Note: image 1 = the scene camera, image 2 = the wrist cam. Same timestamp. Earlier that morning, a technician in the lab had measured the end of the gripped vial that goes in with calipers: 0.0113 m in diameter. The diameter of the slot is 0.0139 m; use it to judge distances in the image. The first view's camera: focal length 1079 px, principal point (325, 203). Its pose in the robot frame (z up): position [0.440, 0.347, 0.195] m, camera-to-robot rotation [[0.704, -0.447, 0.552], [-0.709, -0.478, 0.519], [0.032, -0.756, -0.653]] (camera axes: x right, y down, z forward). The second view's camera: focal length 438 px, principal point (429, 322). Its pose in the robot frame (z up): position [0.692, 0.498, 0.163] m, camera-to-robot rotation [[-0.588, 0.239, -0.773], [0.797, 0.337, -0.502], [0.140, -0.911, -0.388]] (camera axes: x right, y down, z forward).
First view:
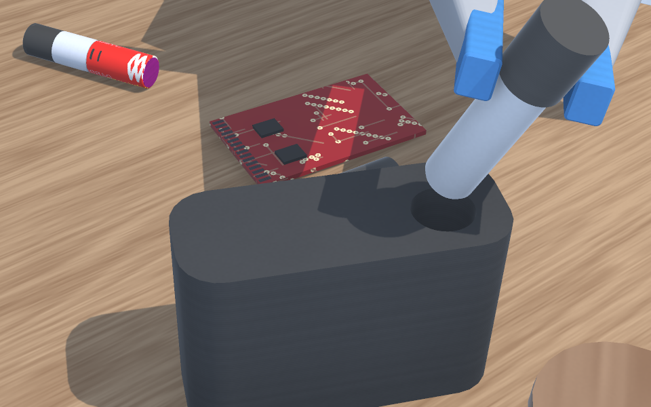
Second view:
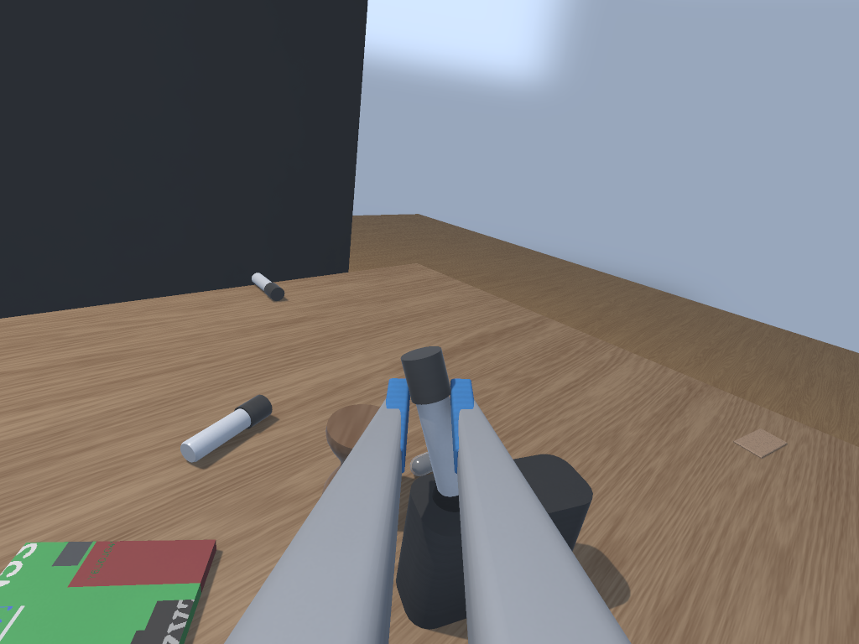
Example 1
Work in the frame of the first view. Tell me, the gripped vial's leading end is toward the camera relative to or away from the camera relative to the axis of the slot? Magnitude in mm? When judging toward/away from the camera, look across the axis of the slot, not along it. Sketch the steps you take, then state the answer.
The first view: lower end at (447, 178), slot at (443, 209)
The second view: lower end at (454, 487), slot at (451, 496)
Let g be the gap along the axis, d the offset away from the first view's camera, and s the offset to the right in the first view
s ≈ 0.1 mm
In the first view it looks 6.5 mm out along the axis: 0.76 g + 0.65 d = 6.5
In the second view it looks 3.1 mm out along the axis: 0.72 g - 0.68 d - 0.12 s = 3.1
Solving: g = 6.5 mm, d = 2.4 mm
Answer: away, 2.4 mm

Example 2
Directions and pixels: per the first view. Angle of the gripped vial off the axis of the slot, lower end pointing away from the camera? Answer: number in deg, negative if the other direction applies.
12

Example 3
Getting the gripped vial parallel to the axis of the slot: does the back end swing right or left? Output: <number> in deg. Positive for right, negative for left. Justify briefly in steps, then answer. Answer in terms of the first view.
Lower end at (447, 178)
30 mm back along its center line: (519, 91)
If it were straight, that would be at (464, 55)
The difference has a component of 58.8 px right
At about 5.38 px/mm, that's 58.8 / 5.38 = 10.9 mm
Its back end leans asin(10.9 / 30) = 21° that way, so its lower end points left
Answer: -21

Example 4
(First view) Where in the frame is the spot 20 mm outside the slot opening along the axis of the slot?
(453, 132)

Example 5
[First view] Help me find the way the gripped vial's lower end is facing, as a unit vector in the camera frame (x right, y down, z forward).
[-0.36, 0.52, 0.78]

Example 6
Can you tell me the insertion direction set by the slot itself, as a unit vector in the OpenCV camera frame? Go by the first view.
[-0.03, 0.76, 0.65]

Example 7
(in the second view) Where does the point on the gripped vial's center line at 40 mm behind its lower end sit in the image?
(427, 379)

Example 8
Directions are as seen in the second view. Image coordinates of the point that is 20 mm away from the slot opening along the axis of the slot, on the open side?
(460, 451)

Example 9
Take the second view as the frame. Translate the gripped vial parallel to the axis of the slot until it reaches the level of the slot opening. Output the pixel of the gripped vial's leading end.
(451, 501)

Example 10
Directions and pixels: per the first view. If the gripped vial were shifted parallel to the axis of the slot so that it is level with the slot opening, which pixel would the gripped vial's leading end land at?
(444, 202)

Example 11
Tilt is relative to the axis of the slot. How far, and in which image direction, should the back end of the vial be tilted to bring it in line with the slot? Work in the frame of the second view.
23° to the right
